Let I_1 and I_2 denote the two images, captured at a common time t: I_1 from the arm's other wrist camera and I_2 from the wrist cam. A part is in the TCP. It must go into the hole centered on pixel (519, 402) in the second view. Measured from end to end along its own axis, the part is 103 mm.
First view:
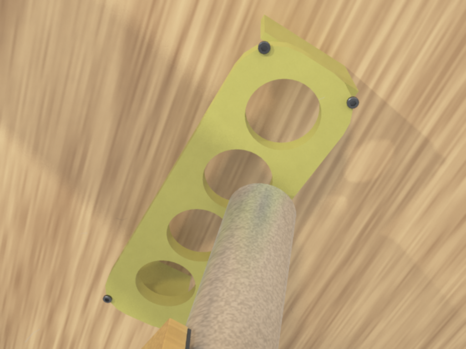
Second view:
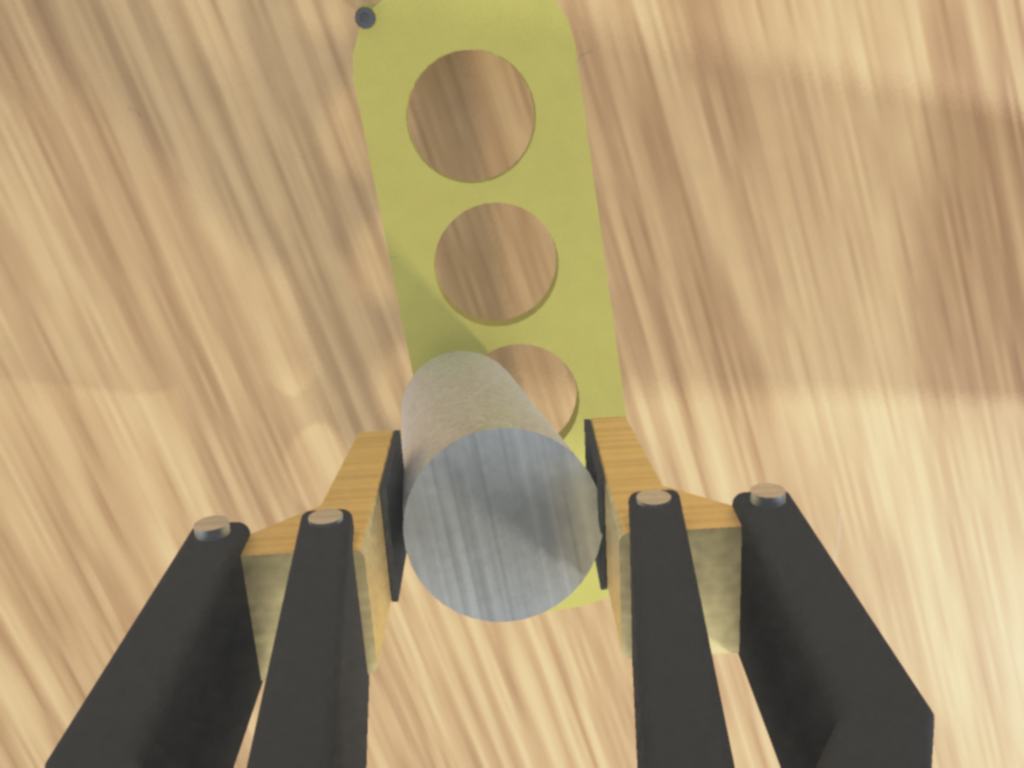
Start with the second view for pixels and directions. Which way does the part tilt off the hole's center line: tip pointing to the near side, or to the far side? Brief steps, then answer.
Tip at (461, 410)
50 mm back along its center line: (477, 452)
If it were straight, that would be at (460, 485)
The difference has a component of 30.9 px to the near side
At about 4.71 px/mm, that's 30.9 / 4.71 = 6.6 mm
Its back end leans asin(6.6 / 50) = 8° that way, so its tip points to the far side
Answer: far side

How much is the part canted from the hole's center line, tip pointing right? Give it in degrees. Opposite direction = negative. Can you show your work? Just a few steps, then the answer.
Tip at (461, 410)
50 mm back along its center line: (477, 452)
If it were straight, that would be at (460, 485)
The difference has a component of 19.3 px right
At about 5.03 px/mm, that's 19.3 / 5.03 = 3.8 mm
Its back end leans asin(3.8 / 50) = 4° that way, so its tip points left
Answer: -4

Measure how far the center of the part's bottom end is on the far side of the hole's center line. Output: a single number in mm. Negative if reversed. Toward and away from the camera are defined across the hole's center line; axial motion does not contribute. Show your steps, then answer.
The second view: tip at (461, 410), hole at (519, 402)
The first view: tip at (261, 212), hole at (237, 180)
Let g be the gap along the axis, d the offset away from the second view's camera, and s the offset to the right in the second view
s ≈ -14.6 mm
In the second view it looks -0.3 mm out along the axis: 0.3 g + 0.95 d + 0.09 s = -0.3
In the first view it looks 12.4 mm out along the axis: 0.5 g - 0.74 d - 0.46 s = 12.4
Solving: g = 8.8 mm, d = -1.7 mm
Answer: -1.7
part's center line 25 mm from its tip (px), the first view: (252, 250)
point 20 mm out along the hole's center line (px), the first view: (235, 205)
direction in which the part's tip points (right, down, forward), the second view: [-0.11, -0.15, 0.98]
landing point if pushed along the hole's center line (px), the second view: (462, 400)
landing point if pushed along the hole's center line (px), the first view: (261, 200)
